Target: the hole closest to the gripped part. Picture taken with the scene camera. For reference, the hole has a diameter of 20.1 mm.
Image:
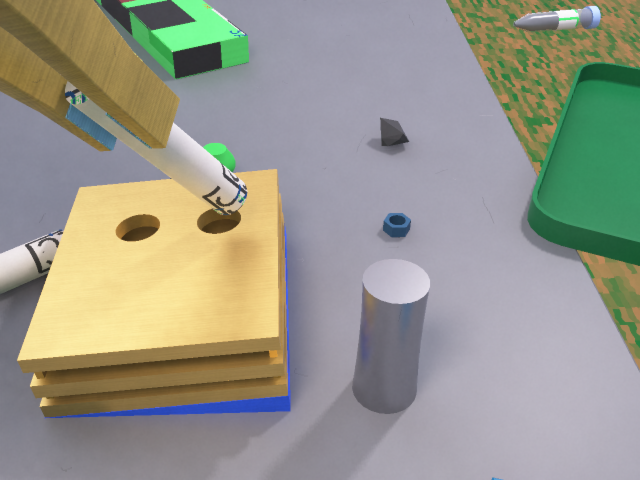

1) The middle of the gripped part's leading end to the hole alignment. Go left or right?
Left

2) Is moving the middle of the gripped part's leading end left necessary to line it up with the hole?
Yes

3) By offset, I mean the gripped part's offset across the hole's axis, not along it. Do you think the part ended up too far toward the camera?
Yes

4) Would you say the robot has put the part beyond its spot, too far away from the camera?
No

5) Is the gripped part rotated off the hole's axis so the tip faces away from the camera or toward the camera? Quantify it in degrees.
Away, 21°

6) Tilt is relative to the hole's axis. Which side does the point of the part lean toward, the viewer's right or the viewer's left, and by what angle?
The viewer's right, 27°
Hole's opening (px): (219, 220)
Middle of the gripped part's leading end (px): (230, 196)
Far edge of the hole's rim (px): (216, 207)
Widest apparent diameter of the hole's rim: 45 px
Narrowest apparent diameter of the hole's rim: 26 px
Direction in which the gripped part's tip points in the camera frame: [0.44, 0.38, 0.82]
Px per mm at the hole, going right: 2.2
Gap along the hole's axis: 14.4 mm
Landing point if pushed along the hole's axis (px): (235, 223)
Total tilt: 33°
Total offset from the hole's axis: 8.2 mm
